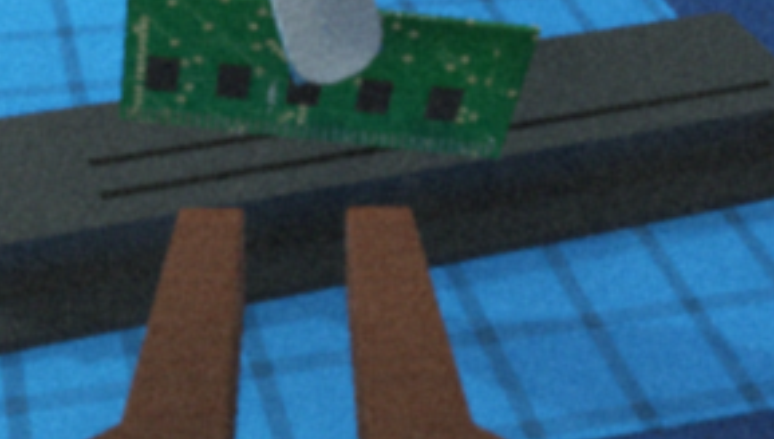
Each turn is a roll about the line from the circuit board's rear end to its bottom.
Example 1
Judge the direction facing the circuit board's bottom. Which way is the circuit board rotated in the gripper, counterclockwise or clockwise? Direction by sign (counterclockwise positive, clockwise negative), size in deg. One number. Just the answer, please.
20
